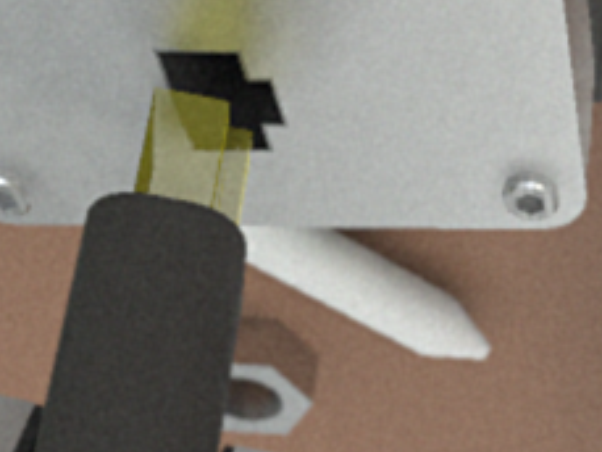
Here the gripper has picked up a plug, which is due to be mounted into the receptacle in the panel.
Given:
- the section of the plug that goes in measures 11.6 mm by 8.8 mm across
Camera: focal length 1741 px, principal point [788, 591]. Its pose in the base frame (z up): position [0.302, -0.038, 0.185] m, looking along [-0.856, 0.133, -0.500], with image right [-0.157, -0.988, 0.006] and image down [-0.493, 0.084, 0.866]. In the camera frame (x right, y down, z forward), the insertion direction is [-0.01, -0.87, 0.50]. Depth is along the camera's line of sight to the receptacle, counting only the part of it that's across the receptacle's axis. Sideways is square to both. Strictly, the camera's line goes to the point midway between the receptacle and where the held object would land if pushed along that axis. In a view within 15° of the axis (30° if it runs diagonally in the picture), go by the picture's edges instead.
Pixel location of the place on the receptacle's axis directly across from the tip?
[211, 122]

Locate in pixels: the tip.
[190, 135]

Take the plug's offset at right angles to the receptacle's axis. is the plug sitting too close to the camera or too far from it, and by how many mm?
too far from the camera, 2.6 mm

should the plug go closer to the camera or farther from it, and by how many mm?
closer to the camera, 2.6 mm

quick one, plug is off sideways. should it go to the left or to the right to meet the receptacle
to the right

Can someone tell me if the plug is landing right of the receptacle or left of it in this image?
It's landing left of it.

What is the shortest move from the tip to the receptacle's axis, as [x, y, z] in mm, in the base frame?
[1.3, -2.7, 0.0]

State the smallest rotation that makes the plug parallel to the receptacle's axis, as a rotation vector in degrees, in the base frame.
[-1, 1, 0]

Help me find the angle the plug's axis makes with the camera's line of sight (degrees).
48.3 degrees

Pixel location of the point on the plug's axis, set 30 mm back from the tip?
[142, 393]

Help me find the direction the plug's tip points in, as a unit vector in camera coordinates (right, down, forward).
[-0.03, -0.87, 0.49]

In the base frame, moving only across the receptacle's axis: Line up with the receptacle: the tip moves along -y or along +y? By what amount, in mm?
-y, 2.7 mm

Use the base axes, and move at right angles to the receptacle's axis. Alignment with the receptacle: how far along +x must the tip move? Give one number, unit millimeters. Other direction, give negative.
1.3

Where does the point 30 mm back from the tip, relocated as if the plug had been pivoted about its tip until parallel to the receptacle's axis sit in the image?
[133, 390]

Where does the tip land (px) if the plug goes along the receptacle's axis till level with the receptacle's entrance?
[195, 116]

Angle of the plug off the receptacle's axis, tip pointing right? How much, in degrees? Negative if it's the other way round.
-1.4

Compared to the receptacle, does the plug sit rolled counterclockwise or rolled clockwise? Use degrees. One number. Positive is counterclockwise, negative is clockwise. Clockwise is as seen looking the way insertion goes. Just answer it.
-17.1

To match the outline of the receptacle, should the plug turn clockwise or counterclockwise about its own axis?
counterclockwise

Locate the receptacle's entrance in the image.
[215, 102]

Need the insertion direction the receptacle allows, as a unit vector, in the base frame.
[0.00, 0.00, -1.00]
